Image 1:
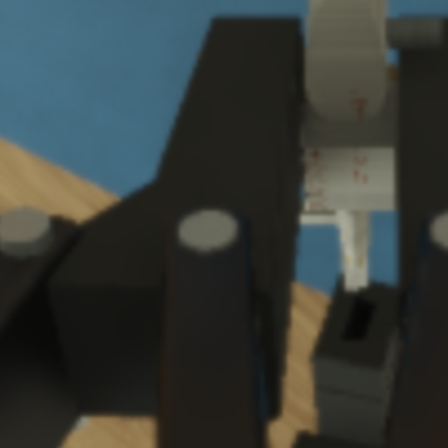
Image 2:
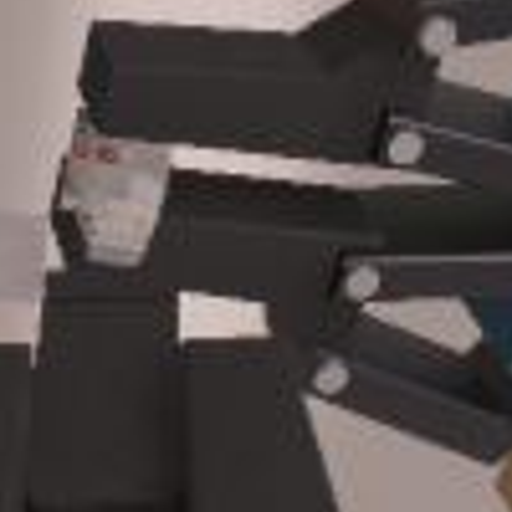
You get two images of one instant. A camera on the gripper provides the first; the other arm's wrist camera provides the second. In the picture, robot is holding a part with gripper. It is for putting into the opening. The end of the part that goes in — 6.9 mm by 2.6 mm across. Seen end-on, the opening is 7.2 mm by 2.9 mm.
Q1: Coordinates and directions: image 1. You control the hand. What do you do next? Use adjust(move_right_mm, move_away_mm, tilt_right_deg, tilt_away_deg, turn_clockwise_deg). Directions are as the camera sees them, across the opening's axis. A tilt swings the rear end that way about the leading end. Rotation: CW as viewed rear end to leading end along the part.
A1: adjust(0.1, -0.1, 0, 0, 14)
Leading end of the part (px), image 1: [356, 270]
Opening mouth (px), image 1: [359, 320]
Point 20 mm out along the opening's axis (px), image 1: [355, 221]
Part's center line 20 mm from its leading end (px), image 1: [352, 159]
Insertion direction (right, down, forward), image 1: [0.02, 0.77, 0.64]
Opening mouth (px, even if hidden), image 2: [112, 303]
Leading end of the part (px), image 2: [113, 255]
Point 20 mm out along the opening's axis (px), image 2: [115, 217]
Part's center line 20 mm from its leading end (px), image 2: [116, 177]
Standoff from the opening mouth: 10.5 mm
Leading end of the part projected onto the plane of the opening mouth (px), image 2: [112, 302]
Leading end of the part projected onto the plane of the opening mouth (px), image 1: [359, 319]
